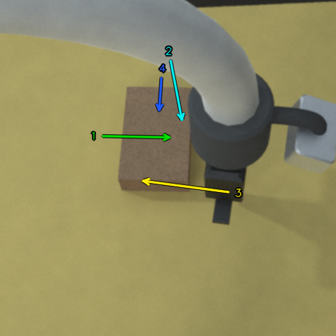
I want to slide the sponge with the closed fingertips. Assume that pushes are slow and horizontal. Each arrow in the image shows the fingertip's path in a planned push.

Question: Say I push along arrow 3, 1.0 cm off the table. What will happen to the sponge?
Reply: It slides, and turns clockwise by about 30° (seen from above).
